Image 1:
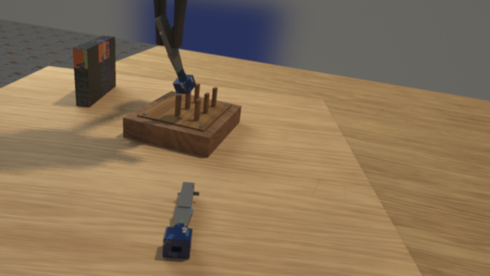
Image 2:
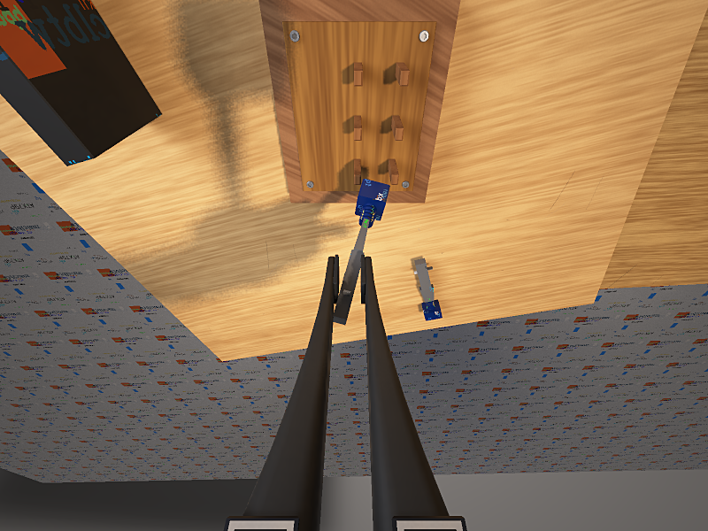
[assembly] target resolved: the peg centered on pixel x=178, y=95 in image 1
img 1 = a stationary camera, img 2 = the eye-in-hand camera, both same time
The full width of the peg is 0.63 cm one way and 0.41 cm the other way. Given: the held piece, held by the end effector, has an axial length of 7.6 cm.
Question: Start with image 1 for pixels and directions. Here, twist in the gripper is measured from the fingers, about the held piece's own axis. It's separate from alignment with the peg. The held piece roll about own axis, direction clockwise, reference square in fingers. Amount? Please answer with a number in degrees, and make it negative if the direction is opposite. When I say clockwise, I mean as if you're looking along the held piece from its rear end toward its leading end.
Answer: 6

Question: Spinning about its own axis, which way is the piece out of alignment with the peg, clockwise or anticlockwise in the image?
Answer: It's out clockwise.

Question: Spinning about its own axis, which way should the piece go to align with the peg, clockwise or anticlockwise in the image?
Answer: It should go anticlockwise.

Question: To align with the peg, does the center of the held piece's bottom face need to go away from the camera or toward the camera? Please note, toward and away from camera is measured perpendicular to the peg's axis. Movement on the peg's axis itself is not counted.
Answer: Away

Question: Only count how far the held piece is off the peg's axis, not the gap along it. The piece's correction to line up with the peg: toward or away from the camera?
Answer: Away

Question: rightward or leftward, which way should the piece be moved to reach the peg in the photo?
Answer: leftward

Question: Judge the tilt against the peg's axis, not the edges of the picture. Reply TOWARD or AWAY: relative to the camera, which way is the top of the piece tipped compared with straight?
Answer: TOWARD
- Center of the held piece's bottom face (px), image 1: (186, 89)
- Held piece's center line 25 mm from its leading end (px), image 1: (178, 67)
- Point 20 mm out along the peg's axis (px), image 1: (179, 76)
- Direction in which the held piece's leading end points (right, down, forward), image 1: [0.21, 0.76, 0.62]
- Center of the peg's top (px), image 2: (357, 180)
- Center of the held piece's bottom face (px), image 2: (374, 191)
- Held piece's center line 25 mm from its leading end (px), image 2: (364, 228)
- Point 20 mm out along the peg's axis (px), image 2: (357, 197)
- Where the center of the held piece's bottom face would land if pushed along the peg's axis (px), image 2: (373, 184)
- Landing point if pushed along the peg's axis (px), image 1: (186, 97)

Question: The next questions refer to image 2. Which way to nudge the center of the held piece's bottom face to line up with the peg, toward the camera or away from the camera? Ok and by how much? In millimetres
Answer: 3.3 mm toward

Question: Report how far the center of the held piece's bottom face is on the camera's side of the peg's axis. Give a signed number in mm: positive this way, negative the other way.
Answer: -3.3
